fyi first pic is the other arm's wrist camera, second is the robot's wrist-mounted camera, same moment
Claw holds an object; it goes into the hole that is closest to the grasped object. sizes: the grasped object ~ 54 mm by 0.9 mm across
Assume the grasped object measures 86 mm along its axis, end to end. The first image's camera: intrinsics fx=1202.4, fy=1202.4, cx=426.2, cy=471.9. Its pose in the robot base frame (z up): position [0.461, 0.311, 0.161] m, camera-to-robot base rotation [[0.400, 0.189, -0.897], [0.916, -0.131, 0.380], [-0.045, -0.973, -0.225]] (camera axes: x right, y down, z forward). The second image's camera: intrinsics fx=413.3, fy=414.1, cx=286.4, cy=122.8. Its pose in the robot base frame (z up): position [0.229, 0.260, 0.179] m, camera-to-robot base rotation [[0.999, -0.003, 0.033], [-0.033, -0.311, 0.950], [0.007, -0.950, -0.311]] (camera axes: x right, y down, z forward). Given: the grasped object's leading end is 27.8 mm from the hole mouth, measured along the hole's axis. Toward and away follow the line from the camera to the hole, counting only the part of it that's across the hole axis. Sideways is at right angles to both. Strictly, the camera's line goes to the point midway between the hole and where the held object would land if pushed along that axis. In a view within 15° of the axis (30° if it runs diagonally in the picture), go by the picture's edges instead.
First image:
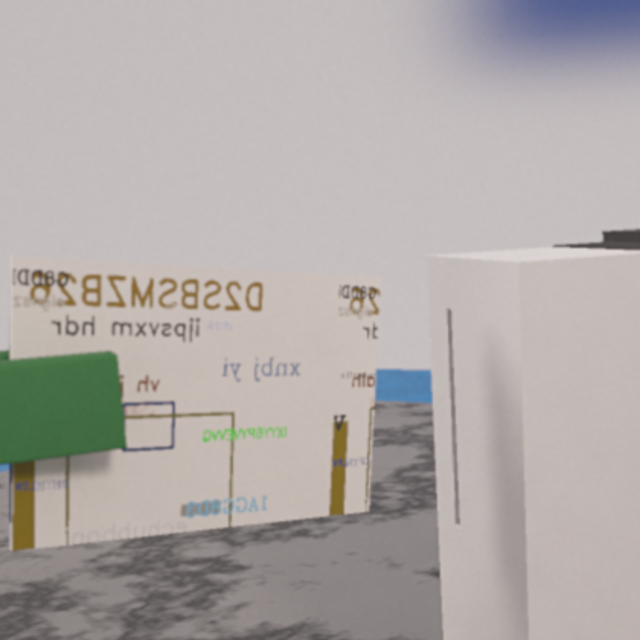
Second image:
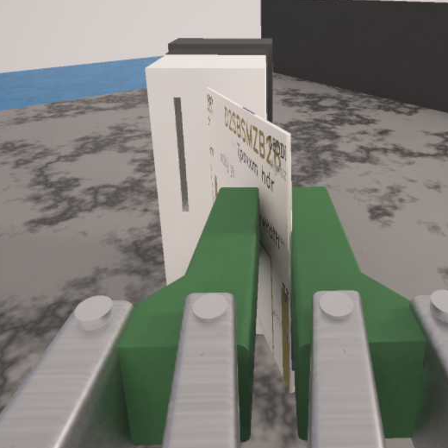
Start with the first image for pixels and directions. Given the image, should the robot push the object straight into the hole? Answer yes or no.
No. Swing the object's back end 3° down in the image and 19° farther from the camera, pivoting on its tip. Shift the object 8 mm down in the image and 20 mm farther from the camera. Then guide it straight in.
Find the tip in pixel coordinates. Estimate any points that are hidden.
x=374, y=395
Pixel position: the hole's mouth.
x=453, y=419
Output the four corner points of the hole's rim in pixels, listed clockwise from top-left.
x=446, y=308, x=450, y=309, x=459, y=527, x=455, y=524
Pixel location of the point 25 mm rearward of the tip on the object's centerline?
x=284, y=398
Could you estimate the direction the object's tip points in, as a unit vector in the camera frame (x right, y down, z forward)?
[0.74, -0.06, 0.67]
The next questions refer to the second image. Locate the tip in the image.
x=211, y=157
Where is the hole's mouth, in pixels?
x=181, y=157
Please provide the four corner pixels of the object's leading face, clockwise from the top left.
x=206, y=91, x=209, y=91, x=215, y=220, x=213, y=220
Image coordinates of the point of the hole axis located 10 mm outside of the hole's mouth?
x=176, y=166
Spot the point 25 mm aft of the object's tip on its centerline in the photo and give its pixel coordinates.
x=224, y=177
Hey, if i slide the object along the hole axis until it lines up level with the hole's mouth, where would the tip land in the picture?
x=220, y=133
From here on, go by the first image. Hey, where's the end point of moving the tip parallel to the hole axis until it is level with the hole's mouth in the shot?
x=482, y=383
